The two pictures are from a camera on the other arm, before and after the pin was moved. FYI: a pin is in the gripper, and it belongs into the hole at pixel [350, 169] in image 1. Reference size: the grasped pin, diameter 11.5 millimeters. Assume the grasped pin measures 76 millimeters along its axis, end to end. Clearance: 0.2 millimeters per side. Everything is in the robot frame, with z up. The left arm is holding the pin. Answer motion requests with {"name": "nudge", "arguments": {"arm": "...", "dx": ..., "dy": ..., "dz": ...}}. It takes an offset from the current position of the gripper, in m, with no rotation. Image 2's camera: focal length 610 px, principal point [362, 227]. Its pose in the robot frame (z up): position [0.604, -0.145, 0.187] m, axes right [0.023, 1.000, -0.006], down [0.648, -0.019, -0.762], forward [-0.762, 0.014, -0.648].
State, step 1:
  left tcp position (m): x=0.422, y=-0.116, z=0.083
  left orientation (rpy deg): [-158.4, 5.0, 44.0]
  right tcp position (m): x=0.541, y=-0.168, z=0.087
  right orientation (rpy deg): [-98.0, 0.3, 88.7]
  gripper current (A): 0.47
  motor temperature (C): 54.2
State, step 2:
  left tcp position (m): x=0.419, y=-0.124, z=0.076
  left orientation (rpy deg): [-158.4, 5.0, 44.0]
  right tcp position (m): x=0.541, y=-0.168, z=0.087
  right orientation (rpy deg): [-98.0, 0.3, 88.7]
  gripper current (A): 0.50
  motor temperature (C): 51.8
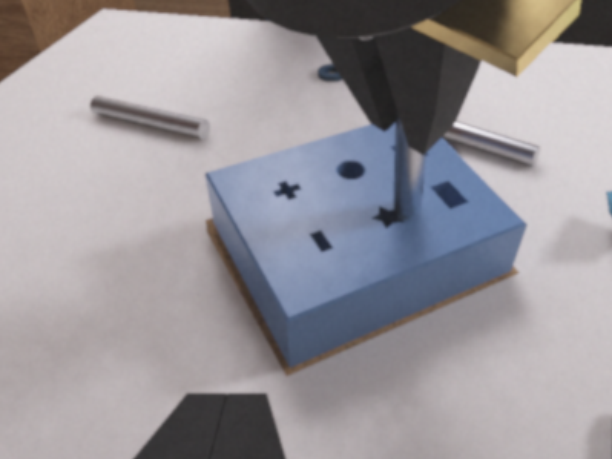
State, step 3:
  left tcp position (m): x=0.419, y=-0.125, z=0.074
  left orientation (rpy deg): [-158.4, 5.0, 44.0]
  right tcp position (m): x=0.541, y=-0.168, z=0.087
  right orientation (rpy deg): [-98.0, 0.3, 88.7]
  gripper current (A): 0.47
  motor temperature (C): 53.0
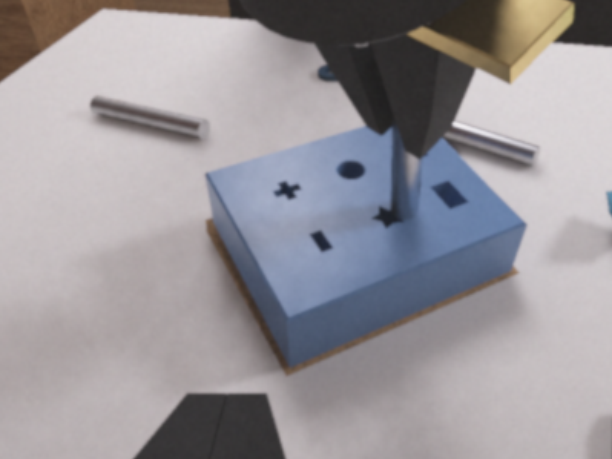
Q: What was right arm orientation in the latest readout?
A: [-98.0, 0.3, 88.7]

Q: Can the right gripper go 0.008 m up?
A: {"name": "nudge", "arguments": {"arm": "right", "dx": 0.000, "dy": 0.000, "dz": 0.008}}
